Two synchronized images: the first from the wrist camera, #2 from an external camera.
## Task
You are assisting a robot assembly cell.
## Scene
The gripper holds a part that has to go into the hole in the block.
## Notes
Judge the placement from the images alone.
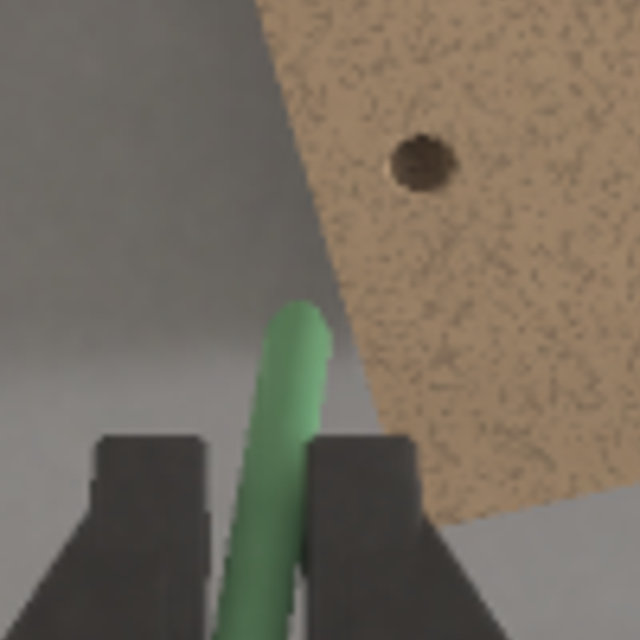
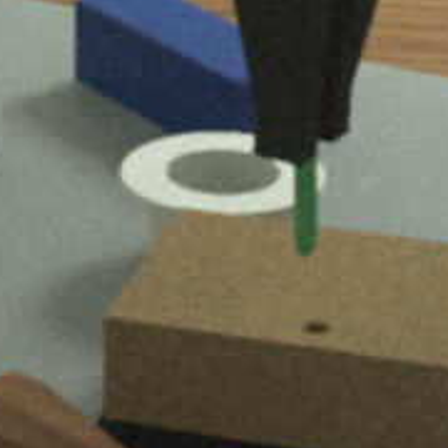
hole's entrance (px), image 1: (421, 166)
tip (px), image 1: (300, 318)
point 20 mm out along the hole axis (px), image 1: (435, 302)
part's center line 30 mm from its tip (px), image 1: (260, 572)
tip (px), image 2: (305, 252)
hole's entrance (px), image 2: (316, 327)
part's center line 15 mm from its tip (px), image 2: (305, 181)
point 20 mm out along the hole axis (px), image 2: (321, 234)
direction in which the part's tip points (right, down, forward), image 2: [0.04, 0.85, 0.52]
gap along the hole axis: 20.1 mm
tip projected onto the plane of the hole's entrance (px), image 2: (300, 347)
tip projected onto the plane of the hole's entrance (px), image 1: (297, 181)

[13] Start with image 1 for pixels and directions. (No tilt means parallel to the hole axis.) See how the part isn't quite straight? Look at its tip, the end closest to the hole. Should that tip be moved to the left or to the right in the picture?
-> Left

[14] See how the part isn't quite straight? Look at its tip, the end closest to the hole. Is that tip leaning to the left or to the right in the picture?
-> Right

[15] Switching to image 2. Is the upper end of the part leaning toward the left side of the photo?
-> Yes

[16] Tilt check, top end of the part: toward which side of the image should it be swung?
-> Right
